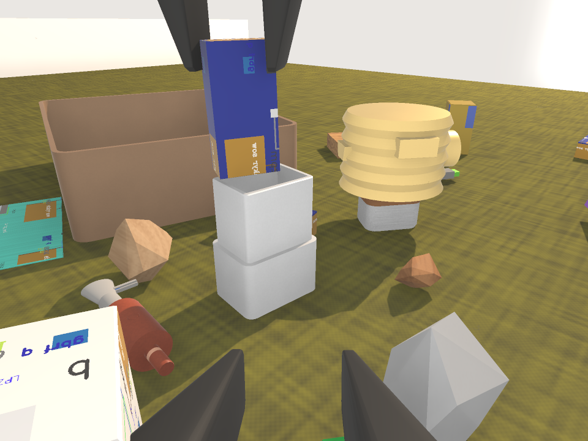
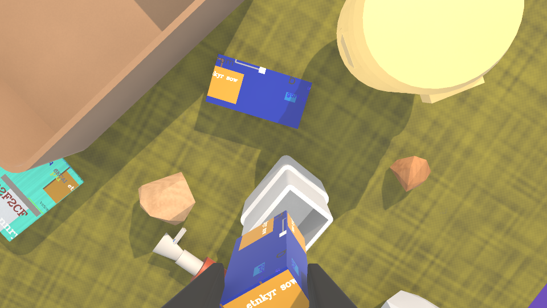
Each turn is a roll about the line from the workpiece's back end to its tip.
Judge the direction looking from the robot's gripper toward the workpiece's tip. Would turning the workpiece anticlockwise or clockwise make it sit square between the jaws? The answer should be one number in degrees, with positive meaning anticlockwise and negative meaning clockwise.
-32
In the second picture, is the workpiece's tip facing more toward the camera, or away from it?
Away
